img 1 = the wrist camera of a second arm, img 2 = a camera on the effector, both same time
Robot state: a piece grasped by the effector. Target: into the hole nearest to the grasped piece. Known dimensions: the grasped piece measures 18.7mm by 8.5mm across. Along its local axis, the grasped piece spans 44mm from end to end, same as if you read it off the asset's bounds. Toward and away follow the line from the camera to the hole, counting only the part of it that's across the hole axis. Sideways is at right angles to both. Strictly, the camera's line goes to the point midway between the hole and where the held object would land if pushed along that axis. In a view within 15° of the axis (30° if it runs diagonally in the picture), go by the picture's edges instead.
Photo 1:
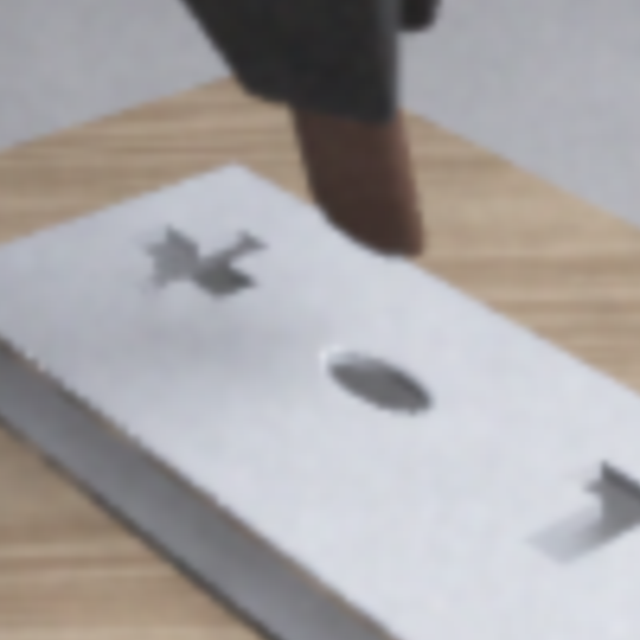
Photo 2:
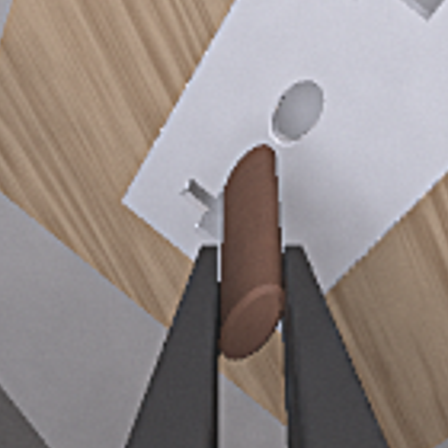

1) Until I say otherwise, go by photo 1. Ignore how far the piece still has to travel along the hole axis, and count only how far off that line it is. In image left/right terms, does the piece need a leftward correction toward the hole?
No
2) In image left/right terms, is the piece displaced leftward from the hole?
Yes
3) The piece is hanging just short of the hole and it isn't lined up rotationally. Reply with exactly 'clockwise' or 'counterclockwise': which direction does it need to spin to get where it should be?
clockwise
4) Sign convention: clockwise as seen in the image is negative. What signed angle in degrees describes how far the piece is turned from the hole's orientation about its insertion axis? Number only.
5
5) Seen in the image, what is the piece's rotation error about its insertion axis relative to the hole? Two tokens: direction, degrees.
anticlockwise 5
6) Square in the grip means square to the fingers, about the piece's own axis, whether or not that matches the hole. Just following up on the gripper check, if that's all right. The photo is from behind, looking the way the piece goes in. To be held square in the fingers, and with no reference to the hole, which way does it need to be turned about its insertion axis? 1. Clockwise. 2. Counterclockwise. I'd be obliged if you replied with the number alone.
2
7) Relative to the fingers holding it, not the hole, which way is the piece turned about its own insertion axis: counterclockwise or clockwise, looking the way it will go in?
Clockwise
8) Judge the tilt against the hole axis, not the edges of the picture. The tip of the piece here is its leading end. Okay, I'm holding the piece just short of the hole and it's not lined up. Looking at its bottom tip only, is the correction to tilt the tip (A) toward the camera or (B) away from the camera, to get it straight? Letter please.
A
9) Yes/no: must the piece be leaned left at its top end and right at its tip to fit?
no
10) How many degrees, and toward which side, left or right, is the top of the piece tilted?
8 degrees, left
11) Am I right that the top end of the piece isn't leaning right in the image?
Yes
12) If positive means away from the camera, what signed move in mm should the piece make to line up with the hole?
+1 mm
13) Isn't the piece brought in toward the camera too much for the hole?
Yes
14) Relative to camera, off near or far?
Near
